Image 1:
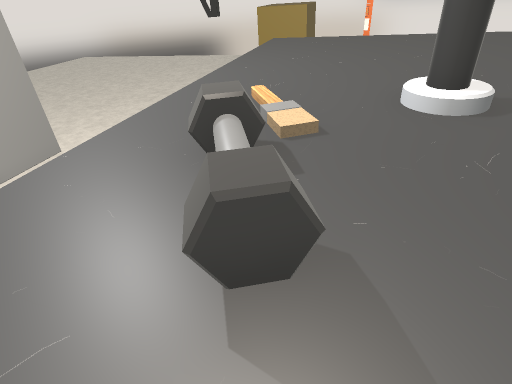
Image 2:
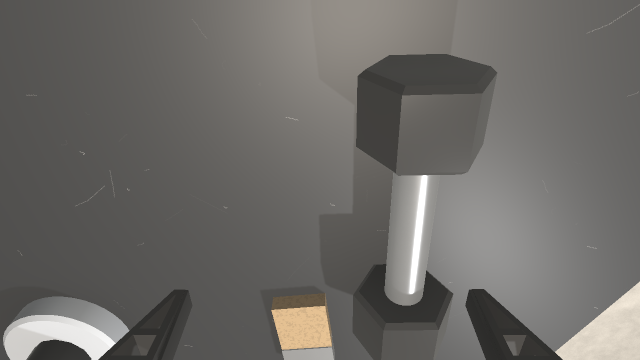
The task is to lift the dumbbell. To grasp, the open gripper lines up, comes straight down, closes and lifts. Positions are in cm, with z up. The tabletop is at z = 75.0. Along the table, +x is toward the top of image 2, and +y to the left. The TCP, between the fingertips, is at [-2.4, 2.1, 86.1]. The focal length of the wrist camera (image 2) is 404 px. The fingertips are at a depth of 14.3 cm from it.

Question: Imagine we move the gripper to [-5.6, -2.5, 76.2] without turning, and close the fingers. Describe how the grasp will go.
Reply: It's held firmly, and lifts cleanly.

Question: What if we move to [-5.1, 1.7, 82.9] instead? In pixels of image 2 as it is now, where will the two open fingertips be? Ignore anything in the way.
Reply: [229, 286] and [443, 285]

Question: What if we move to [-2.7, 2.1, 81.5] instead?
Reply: [220, 225] and [434, 224]

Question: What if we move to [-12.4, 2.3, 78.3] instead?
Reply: [248, 314] and [399, 313]

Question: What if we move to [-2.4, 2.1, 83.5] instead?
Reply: [209, 248] and [447, 247]

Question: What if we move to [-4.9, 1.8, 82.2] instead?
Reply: [230, 273] and [438, 272]

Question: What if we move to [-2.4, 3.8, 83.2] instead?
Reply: [169, 244] and [404, 243]
